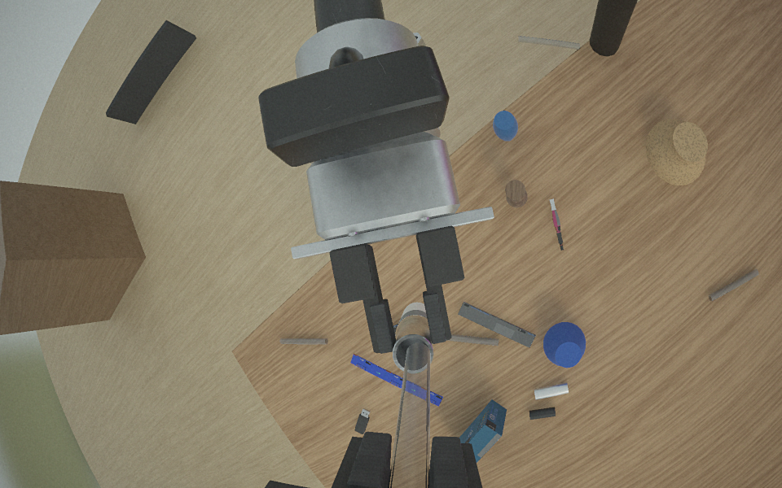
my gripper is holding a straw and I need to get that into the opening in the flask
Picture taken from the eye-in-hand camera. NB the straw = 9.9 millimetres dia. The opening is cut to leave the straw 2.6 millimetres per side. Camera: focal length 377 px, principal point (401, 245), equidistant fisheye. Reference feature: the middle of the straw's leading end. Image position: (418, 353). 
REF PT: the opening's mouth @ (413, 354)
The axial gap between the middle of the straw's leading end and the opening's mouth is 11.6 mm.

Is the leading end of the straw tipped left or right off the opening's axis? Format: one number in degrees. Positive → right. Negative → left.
1.0
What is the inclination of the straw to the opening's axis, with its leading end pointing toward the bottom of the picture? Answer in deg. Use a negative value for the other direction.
-13.6
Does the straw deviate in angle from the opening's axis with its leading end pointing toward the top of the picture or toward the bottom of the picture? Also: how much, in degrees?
up, 13.6 deg
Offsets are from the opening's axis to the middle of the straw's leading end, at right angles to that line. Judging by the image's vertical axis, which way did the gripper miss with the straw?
Up
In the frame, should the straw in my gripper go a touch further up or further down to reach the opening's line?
down
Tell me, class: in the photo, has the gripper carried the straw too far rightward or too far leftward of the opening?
It has carried it too far rightward.
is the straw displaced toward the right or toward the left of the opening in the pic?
toward the right
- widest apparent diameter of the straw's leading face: 24 px
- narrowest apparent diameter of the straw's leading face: 21 px
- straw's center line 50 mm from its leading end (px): (413, 426)
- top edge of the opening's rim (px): (413, 337)
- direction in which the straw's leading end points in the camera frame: [0.07, -0.18, 0.98]
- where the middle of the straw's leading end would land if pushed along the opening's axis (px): (418, 347)
